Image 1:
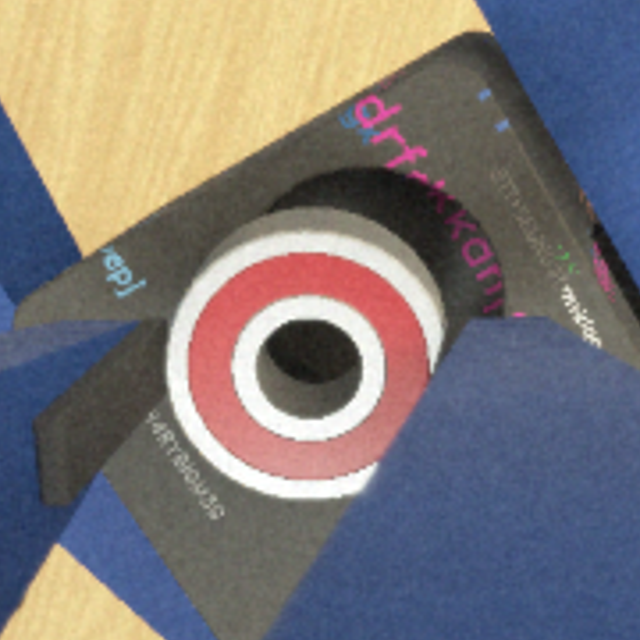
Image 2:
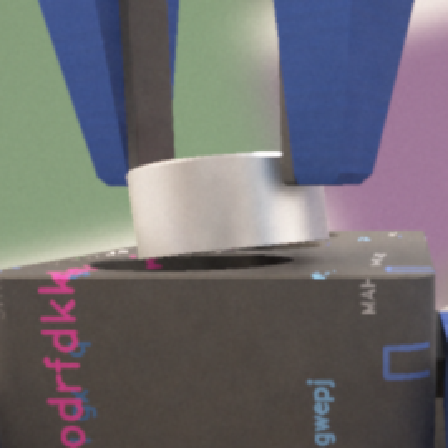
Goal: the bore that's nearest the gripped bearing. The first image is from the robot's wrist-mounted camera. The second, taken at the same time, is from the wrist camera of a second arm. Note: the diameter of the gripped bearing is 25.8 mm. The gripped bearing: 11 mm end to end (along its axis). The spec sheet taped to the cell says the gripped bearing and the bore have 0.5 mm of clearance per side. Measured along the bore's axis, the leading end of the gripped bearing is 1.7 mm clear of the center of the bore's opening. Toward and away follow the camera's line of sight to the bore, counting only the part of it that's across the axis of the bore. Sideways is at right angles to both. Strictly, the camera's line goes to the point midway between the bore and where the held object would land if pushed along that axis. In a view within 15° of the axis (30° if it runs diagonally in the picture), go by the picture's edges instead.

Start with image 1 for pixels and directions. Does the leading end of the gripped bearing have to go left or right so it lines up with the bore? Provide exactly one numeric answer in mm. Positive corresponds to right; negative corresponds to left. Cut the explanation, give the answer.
2.8

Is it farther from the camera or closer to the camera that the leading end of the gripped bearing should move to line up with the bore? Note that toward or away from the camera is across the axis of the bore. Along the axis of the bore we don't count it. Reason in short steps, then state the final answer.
Image 1: leading end at (315, 336), bore at (368, 302)
Image 2: leading end at (237, 248), bore at (195, 261)
Let g be the gap along the axis, d the offset away from image 1's camera, and s the offset to the right in image 1
s ≈ -2.8 mm
In image 1 it looks 5.5 mm out along the axis: 0.28 g + 0.96 d + 0.03 s = 5.5
In image 2 it looks 1.6 mm out along the axis: 1.0 g + 0.02 d + 0.09 s = 1.6
Solving: g = 1.7 mm, d = 5.3 mm
Answer: Closer

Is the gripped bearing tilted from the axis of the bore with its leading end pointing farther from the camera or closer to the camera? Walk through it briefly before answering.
Leading end at (315, 336)
10 mm back along its center line: (310, 365)
If it were straight, that would be at (296, 365)
The difference has a component of 6.6 px closer to the camera
At about 10.31 px/mm, that's 6.6 / 10.31 = 0.6 mm
Its rear end leans asin(0.6 / 10) = 3° that way, so its leading end points farther from the camera
Answer: Farther

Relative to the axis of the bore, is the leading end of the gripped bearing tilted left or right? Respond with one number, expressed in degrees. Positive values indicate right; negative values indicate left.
-6

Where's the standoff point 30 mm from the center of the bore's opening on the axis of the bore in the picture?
(317, 395)

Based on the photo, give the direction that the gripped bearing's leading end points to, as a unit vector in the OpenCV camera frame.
[-0.12, -0.26, 0.96]

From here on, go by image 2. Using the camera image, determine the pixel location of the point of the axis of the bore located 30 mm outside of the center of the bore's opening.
(184, 37)

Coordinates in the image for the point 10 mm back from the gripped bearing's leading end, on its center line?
(227, 177)

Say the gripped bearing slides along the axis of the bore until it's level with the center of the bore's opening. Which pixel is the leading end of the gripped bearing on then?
(237, 261)

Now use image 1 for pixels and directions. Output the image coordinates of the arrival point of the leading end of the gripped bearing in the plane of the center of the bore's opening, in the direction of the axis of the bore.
(318, 331)

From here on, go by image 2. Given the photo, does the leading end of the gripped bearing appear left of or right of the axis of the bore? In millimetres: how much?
Right, 5.8 mm

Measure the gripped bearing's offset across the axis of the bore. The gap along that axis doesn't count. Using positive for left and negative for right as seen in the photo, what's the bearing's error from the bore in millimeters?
-5.8 mm
